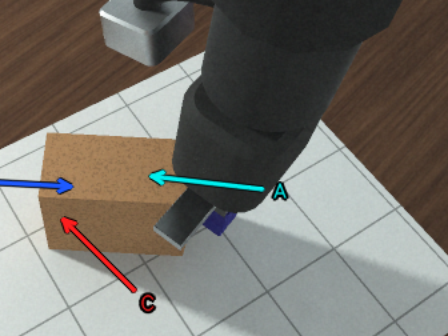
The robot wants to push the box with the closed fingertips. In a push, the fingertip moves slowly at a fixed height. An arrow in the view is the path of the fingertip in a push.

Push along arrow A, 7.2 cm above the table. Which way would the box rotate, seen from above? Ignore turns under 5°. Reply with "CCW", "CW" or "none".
none
